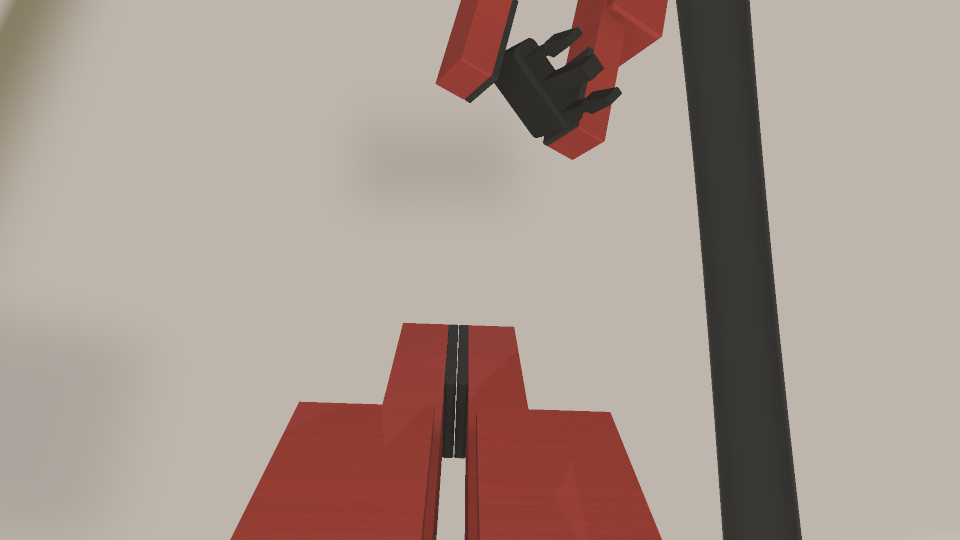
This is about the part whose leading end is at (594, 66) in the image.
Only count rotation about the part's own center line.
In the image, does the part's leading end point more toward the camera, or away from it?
Toward
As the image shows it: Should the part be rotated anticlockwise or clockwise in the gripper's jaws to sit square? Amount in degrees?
Anticlockwise, 26 degrees
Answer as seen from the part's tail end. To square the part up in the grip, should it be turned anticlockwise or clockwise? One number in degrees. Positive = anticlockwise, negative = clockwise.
-26
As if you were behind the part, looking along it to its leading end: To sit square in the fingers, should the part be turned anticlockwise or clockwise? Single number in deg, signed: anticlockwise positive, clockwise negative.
-26
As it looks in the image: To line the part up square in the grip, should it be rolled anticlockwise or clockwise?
Anticlockwise
